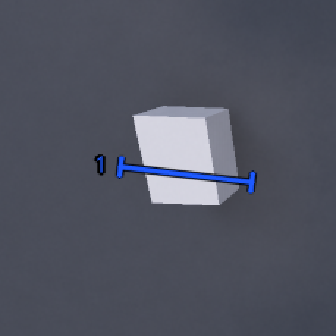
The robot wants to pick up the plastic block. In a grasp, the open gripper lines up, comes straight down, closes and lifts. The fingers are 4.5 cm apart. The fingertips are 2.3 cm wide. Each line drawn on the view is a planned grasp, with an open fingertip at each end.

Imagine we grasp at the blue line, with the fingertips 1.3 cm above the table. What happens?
It's held firmly, and lifts cleanly.
